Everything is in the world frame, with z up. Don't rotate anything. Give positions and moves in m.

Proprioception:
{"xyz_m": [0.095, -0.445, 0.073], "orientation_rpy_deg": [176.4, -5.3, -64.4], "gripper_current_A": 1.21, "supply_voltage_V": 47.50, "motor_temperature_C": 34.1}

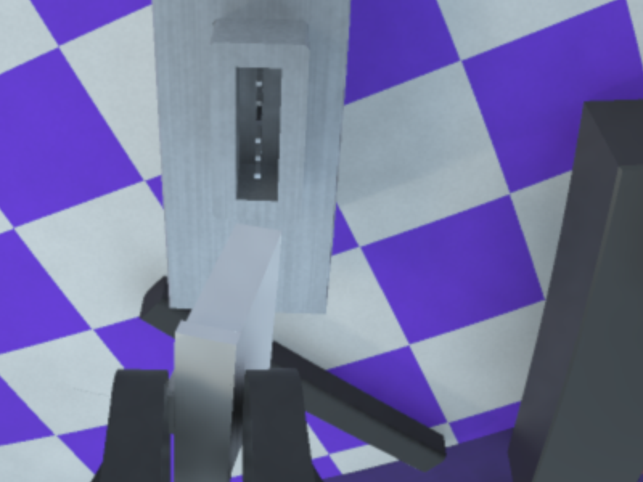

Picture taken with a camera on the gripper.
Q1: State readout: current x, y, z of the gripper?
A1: [0.095, -0.445, 0.073]

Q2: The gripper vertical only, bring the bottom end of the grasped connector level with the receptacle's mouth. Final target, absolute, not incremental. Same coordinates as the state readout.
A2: [0.095, -0.445, 0.053]

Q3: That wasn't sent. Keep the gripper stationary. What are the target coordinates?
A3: [0.095, -0.445, 0.073]
